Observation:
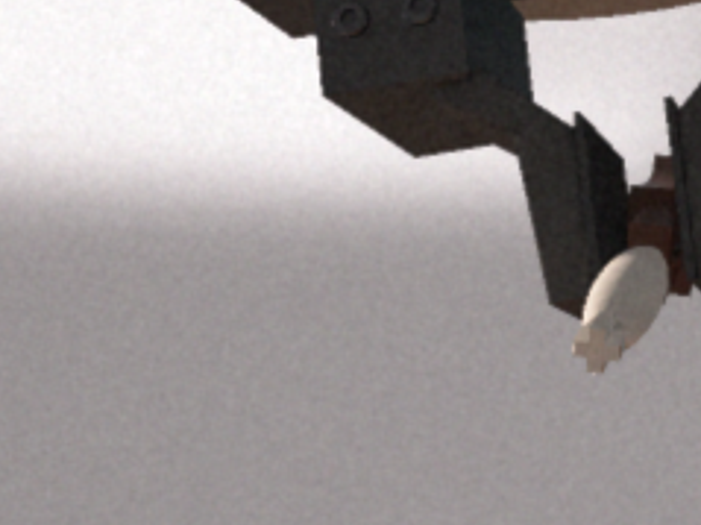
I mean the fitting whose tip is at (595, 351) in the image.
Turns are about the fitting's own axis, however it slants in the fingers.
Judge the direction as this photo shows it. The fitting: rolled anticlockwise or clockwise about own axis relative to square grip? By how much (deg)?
16° clockwise

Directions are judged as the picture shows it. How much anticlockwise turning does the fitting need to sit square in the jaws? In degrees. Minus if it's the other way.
+16

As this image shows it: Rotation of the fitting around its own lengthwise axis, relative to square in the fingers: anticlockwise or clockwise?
Clockwise
